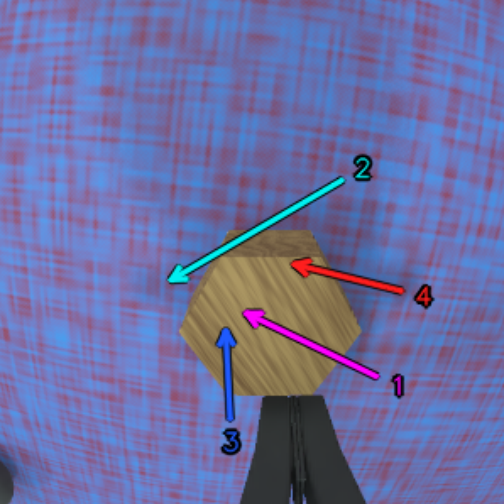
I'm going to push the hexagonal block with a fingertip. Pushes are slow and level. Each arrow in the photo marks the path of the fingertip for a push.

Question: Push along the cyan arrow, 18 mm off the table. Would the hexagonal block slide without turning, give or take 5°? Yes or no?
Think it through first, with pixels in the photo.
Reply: The push goes from [341, 180] to [171, 279].
In the photo, it goes mostly left.
The center of mass is at [270, 312]. Projected to the push's height, it's at [270, 321].
The push's line passes above the center of mass.
Pushing left, above the center of mass, turns it counterclockwise.
Answer: No
